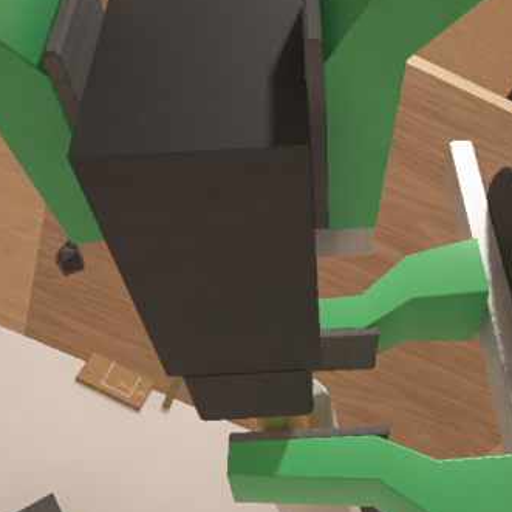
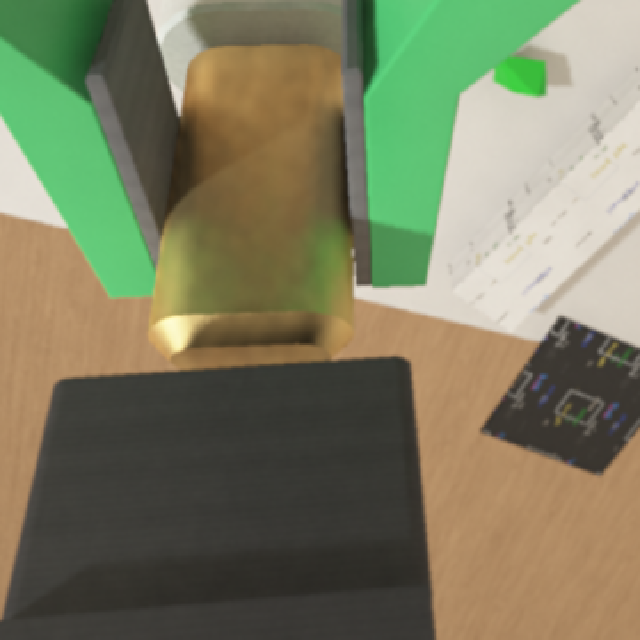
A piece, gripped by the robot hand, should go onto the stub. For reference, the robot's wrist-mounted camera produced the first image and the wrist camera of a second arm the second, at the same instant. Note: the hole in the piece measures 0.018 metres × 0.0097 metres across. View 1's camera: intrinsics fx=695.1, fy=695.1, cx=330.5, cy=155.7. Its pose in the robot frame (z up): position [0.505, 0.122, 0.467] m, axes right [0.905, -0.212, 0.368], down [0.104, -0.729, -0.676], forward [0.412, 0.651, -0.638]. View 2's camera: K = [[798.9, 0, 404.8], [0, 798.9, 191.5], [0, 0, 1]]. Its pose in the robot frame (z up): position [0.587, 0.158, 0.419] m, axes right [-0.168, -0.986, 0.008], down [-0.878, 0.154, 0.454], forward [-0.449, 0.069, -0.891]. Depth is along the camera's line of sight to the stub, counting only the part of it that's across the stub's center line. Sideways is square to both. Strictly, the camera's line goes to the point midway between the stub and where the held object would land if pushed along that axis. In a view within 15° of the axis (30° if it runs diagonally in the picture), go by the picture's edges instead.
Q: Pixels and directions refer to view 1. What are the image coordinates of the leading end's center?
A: (257, 340)
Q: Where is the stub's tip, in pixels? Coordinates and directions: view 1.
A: (263, 353)
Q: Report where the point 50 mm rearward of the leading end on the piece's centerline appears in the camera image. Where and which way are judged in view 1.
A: (215, 132)
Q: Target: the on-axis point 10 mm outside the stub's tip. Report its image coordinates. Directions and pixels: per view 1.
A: (252, 323)
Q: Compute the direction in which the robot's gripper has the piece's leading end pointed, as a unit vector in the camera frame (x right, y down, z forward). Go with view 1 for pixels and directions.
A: [0.02, 0.66, 0.75]
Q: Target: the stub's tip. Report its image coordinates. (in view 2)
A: (250, 358)
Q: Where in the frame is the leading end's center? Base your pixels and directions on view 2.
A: (249, 417)
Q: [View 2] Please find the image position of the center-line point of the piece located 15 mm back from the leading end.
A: (239, 622)
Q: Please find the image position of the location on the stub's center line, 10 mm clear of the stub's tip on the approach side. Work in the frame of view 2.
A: (242, 480)
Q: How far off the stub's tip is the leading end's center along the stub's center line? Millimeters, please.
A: 5.0 mm
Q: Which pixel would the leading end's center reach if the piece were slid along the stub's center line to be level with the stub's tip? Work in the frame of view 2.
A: (253, 359)
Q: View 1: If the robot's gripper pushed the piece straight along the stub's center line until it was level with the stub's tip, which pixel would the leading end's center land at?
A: (263, 354)
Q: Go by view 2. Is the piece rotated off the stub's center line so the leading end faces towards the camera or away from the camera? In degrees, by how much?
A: away, 6°
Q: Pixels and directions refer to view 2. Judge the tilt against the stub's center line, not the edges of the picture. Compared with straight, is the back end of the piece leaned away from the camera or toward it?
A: Toward the camera
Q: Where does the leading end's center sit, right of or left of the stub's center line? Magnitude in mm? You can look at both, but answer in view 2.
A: right, 0.2 mm
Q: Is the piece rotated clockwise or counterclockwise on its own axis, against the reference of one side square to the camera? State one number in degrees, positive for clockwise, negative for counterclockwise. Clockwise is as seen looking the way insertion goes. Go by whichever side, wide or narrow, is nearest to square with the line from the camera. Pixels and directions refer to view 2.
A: -9
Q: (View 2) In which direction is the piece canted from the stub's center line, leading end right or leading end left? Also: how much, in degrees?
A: left, 1°
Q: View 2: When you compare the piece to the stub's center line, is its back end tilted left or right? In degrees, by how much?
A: right, 1°
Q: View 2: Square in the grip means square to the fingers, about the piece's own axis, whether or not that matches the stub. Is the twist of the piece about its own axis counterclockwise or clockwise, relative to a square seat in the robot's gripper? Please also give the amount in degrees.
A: 0°
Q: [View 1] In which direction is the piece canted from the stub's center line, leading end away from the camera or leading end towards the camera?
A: away
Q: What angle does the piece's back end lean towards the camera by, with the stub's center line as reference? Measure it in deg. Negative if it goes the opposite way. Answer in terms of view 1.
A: 4
